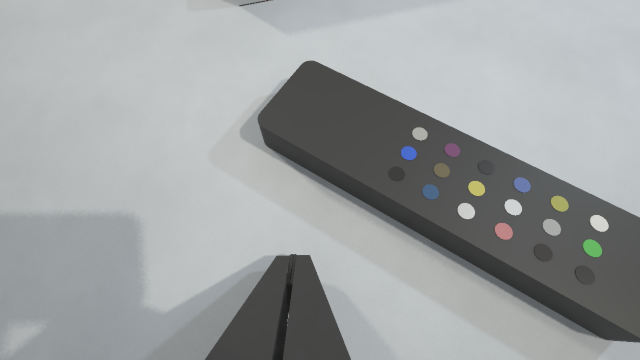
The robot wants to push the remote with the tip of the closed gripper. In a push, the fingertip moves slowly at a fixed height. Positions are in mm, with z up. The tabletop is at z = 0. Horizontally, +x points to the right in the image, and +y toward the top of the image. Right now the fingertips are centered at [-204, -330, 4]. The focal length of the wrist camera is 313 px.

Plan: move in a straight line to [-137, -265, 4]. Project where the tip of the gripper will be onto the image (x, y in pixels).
[429, 138]

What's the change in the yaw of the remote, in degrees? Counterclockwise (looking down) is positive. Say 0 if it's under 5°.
-29

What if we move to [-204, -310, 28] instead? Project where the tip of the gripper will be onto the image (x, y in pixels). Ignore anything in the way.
[291, 203]

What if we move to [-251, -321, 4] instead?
[188, 245]
